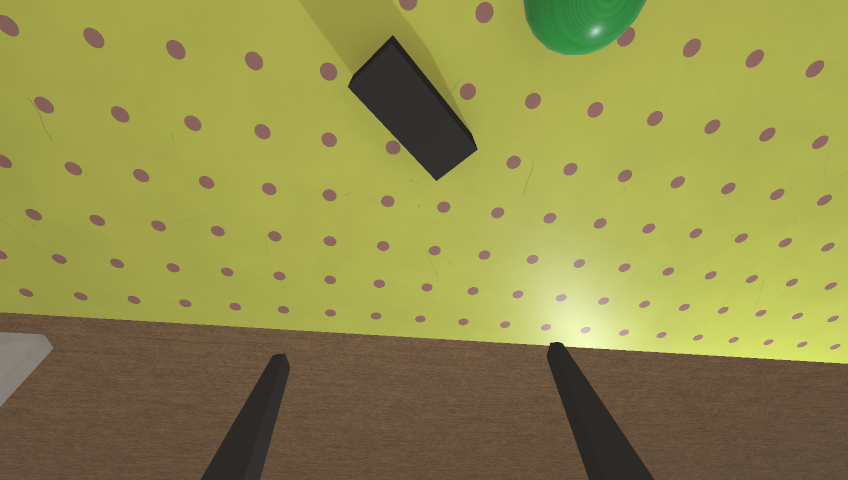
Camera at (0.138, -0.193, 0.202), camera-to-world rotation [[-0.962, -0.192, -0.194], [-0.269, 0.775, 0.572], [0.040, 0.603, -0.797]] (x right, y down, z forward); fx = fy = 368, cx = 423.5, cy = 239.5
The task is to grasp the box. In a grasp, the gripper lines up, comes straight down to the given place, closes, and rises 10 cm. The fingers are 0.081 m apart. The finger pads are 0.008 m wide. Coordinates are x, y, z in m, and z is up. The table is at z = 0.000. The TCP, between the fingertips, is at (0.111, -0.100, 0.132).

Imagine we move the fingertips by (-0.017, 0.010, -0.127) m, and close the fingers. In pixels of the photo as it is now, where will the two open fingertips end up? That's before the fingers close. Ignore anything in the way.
(368, 193) and (500, 188)

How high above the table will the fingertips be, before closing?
0.005 m

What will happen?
The fingers miss it, and close on air.

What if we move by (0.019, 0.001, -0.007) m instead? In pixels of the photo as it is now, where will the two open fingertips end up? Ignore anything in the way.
(230, 335) and (486, 324)

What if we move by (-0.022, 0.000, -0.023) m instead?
(365, 313) and (582, 304)
